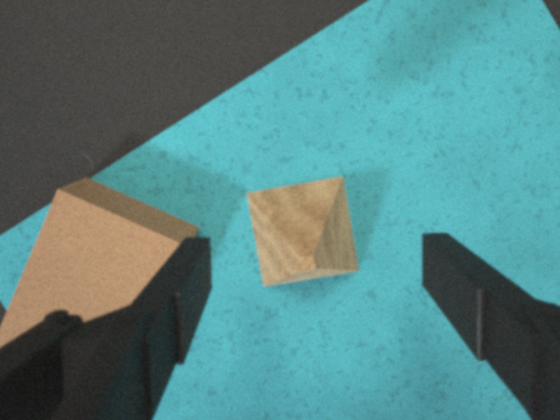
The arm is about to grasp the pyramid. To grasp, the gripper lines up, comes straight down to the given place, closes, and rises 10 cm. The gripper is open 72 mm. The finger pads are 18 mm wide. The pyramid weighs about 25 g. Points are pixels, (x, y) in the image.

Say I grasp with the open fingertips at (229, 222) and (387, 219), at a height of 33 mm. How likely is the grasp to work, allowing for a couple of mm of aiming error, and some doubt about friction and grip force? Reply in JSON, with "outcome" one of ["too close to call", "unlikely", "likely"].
{"outcome": "too close to call"}
